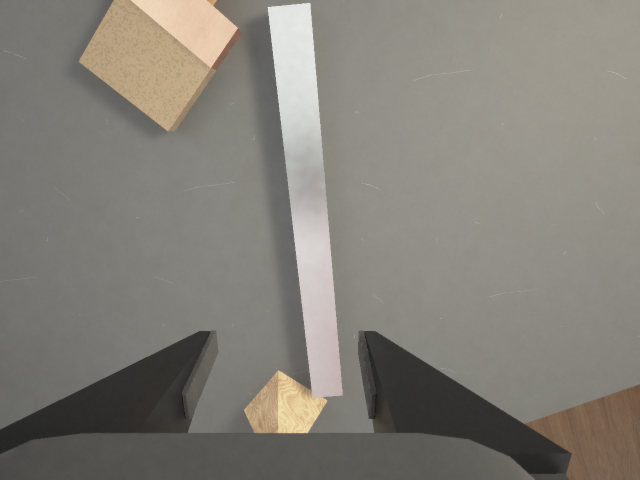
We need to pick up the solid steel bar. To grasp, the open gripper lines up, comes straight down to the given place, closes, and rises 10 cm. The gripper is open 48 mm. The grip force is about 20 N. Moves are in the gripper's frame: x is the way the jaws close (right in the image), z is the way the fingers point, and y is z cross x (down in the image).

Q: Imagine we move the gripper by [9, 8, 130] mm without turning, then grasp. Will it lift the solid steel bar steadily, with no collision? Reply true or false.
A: true

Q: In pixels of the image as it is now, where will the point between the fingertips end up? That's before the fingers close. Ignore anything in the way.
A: [315, 239]

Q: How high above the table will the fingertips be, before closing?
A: 5 mm
